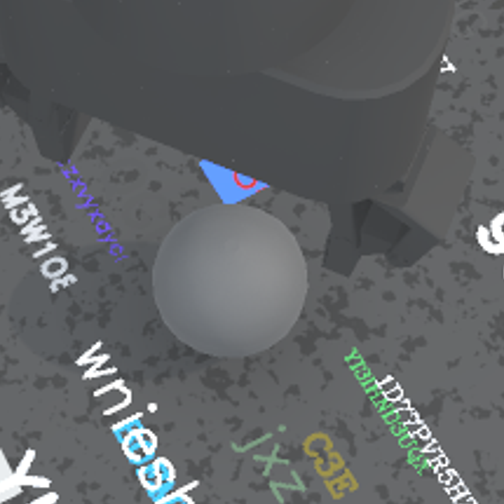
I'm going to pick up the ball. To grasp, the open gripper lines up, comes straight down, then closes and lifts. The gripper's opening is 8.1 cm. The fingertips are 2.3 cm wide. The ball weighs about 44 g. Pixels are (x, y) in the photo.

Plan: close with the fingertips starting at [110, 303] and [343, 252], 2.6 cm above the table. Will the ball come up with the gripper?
Yes
